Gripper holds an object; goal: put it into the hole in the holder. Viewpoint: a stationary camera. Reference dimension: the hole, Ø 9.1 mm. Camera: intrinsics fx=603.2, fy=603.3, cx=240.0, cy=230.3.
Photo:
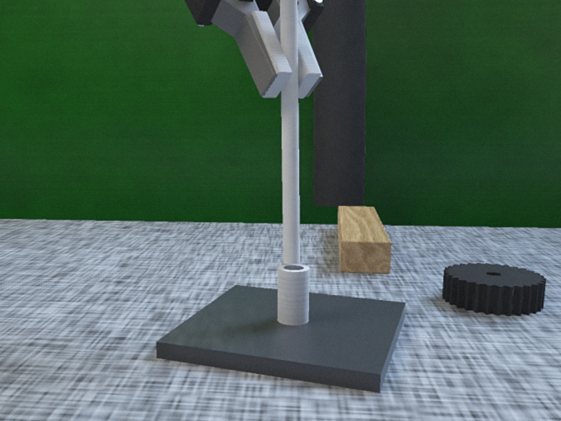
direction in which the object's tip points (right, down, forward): [0.02, 0.99, 0.14]
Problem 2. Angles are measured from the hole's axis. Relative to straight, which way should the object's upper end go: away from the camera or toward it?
Its upper end should go toward the camera.
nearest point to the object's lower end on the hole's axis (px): (293, 264)
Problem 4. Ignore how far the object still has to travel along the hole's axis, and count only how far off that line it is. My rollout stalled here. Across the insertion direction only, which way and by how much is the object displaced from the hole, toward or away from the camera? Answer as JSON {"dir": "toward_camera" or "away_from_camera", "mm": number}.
{"dir": "away_from_camera", "mm": 3.1}
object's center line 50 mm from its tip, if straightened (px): (293, 149)
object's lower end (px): (291, 262)
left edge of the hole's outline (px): (283, 267)
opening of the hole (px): (293, 267)
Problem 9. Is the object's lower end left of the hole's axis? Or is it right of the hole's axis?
left
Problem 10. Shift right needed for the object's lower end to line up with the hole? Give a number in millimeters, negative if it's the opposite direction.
1.0
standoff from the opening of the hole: 1.6 mm
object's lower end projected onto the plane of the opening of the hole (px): (291, 266)
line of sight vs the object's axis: 79 degrees
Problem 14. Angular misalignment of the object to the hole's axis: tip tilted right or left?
right
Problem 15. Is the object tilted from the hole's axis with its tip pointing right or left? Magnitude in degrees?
right, 2 degrees
